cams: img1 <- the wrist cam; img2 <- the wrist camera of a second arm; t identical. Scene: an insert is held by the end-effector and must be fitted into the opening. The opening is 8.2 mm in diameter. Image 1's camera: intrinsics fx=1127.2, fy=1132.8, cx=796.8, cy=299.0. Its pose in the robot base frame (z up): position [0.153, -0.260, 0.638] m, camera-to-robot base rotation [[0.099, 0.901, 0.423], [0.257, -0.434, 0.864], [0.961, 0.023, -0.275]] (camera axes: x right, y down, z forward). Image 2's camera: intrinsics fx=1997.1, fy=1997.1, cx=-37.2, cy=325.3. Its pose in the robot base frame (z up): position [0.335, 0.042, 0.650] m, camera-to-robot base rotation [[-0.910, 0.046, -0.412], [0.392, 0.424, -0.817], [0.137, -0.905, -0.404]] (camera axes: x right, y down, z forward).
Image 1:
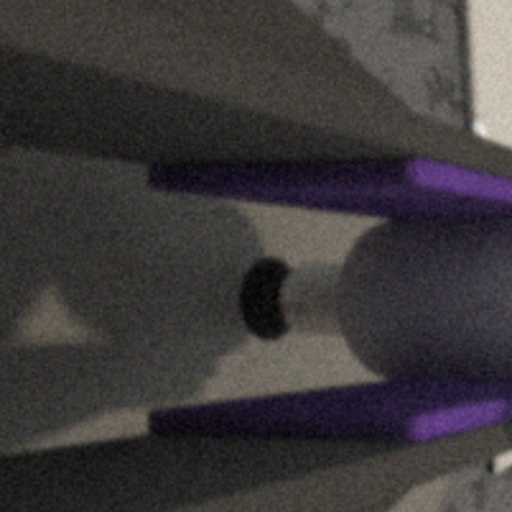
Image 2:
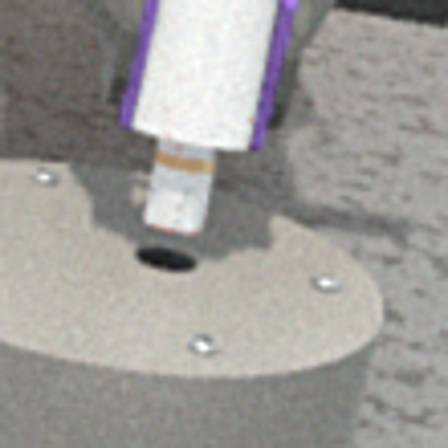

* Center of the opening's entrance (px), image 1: (270, 299)
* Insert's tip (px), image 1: (309, 300)
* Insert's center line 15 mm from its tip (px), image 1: (419, 299)
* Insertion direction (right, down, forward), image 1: [-0.96, -0.02, 0.27]
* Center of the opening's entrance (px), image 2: (165, 259)
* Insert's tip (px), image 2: (172, 226)
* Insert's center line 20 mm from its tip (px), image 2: (201, 79)
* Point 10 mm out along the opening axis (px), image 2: (179, 190)
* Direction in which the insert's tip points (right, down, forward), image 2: [-0.17, 0.96, 0.24]
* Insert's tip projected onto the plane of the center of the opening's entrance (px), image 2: (165, 259)
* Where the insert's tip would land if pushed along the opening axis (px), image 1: (270, 299)

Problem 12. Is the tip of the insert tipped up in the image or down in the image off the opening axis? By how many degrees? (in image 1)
1° down

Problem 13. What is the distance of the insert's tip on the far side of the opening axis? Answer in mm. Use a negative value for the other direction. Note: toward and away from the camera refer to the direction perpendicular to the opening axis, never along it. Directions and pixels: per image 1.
-0.1

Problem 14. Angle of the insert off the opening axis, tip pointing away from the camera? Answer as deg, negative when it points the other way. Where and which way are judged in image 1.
10

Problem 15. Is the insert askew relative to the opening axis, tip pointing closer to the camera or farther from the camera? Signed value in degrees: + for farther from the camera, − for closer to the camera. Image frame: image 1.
10
